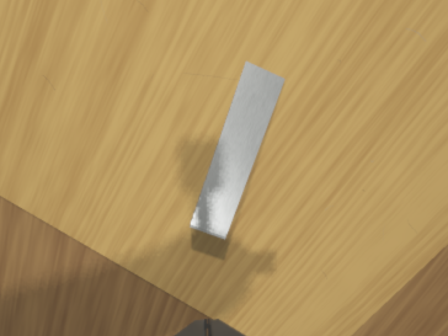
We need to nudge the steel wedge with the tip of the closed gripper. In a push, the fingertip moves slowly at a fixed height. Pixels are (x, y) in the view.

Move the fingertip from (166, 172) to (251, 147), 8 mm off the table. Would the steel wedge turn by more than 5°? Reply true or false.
true
